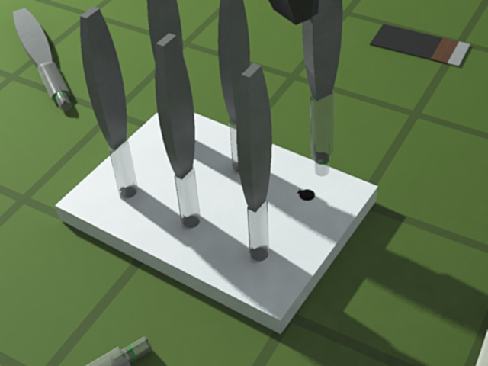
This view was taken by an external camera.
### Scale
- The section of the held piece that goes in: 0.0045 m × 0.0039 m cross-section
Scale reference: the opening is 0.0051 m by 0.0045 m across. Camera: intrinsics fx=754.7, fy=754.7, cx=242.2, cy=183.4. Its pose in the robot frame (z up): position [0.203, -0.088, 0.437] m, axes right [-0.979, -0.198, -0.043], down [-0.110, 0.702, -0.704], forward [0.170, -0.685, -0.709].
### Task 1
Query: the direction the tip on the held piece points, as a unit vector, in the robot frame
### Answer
[-0.03, 0.03, -1.00]
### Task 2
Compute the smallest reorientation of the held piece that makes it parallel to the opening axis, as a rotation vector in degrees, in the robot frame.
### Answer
[-2, -2, 0]
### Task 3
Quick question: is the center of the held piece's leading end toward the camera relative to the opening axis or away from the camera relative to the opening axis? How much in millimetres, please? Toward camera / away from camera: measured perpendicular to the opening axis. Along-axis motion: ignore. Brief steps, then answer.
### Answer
Tip at [322, 171], opening at [307, 194]
Gap along the axis ≈ 11.7 mm
Pushed straight in, it lands at [320, 201]
Its miss has a component of 6.3 px toward the camera
Scale that way ≈ 2.57 px/mm
Offset = 6.3 / 2.57 = 2.5 mm
=> 2.5 mm toward
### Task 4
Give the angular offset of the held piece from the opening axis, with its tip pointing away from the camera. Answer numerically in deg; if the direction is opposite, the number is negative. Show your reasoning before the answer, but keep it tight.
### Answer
Tip at [322, 171]
30 mm back along its center line: [322, 80]
If it were straight, that would be at [325, 82]
The difference has a component of 2.6 px away from the camera
At about 2.54 px/mm, that's 2.6 / 2.54 = 1.0 mm
Its tail end leans asin(1.0 / 30) = 2° that way, so its tip points toward the camera
=> -2
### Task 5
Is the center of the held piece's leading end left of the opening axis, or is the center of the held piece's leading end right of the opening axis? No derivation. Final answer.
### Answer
Right
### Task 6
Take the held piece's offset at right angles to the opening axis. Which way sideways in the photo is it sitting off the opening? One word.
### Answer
right
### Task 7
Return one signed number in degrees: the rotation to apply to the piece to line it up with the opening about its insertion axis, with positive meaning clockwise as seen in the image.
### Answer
-21
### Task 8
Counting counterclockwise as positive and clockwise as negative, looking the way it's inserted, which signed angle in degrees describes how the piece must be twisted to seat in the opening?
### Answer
21°
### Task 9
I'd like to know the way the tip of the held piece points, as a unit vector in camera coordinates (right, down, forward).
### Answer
[0.07, 0.73, 0.68]
